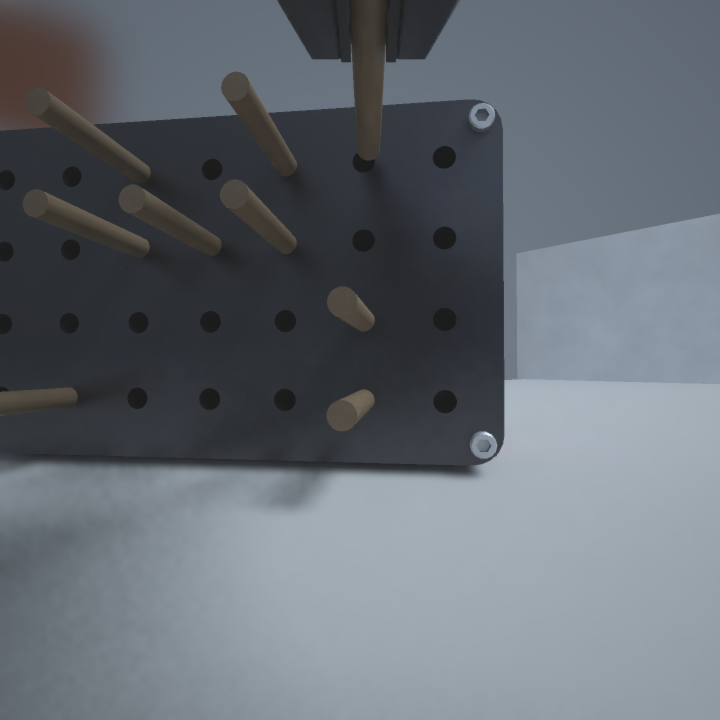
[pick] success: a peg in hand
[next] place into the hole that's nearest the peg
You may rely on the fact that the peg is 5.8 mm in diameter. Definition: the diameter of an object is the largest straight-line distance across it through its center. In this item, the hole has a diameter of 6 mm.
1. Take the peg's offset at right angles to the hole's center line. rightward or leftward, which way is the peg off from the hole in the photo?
rightward
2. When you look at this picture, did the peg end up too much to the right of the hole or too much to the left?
right
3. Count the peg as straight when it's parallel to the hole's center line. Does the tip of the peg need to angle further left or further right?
Further right
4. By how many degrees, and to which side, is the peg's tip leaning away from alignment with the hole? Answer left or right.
6 degrees, left
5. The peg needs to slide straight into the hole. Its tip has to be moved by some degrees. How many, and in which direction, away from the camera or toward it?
3 degrees, toward the camera.
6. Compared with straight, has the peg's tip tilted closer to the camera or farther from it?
Farther from the camera.
